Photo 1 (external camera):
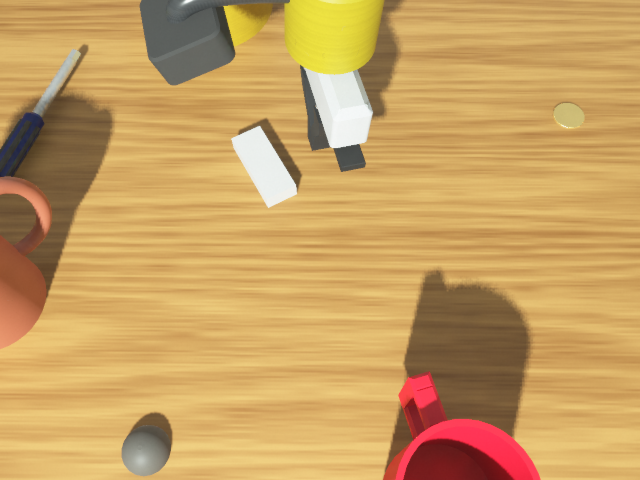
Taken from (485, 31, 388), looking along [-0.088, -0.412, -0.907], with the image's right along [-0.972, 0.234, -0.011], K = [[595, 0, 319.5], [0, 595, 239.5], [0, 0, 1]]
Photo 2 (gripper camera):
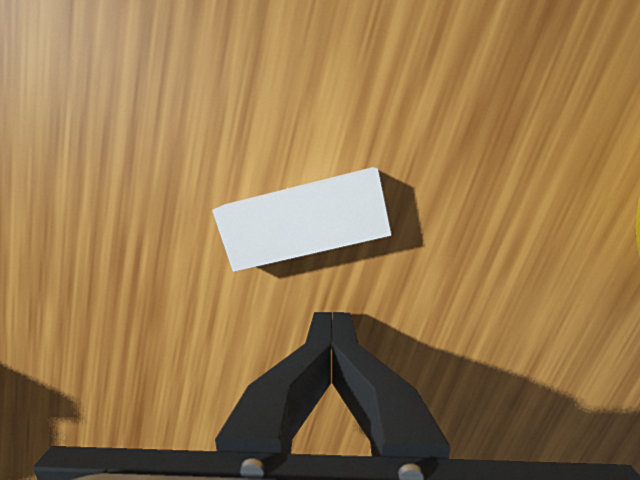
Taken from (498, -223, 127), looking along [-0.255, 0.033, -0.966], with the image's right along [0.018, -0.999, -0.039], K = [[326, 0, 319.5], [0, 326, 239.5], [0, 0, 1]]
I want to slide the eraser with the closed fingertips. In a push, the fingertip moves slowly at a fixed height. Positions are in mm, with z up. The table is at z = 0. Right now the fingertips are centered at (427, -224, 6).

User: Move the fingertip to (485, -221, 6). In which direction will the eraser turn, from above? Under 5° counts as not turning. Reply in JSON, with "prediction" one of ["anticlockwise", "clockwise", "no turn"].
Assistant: {"prediction": "anticlockwise"}

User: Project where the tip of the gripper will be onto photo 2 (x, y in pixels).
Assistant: (326, 189)

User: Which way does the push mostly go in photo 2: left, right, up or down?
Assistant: up
